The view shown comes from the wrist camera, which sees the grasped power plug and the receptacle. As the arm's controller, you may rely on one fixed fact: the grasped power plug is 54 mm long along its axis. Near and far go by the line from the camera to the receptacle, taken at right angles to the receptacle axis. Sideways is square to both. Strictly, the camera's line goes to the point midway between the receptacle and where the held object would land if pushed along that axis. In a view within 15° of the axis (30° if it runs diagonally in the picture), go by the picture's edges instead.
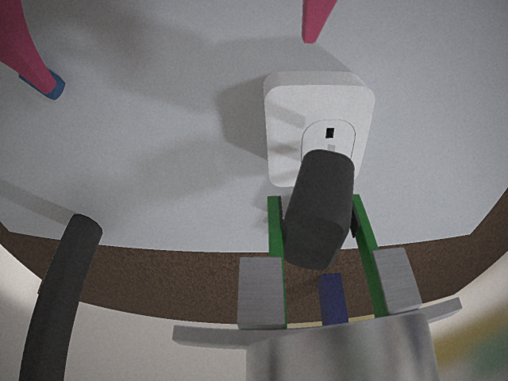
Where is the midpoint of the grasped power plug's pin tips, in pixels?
(327, 164)
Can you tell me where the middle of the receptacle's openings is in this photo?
(327, 149)
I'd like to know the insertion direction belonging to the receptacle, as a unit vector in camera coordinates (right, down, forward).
[0.01, -0.72, 0.70]
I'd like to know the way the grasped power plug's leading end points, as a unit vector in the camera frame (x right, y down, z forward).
[0.33, -0.71, 0.63]
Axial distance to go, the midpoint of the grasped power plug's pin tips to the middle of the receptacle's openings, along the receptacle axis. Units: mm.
10.4 mm
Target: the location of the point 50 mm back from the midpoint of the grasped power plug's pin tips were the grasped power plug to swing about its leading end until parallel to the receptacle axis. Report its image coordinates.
(350, 240)
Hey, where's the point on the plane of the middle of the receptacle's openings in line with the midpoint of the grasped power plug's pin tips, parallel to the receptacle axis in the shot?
(323, 153)
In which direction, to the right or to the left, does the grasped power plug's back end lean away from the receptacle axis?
Left
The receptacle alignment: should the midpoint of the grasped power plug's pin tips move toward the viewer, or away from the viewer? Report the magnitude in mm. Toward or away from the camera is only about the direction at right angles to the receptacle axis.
Toward, 1.9 mm
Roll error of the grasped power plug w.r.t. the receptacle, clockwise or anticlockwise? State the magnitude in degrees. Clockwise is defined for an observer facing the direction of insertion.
Clockwise, 2.8°
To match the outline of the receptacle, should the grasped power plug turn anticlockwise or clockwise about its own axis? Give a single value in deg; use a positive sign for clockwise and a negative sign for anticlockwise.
-2.8
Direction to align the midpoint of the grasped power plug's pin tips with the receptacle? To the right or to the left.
Right
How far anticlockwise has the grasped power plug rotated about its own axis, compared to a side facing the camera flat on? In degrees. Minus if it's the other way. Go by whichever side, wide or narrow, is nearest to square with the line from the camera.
-1.9
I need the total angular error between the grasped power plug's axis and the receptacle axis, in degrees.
19.0°
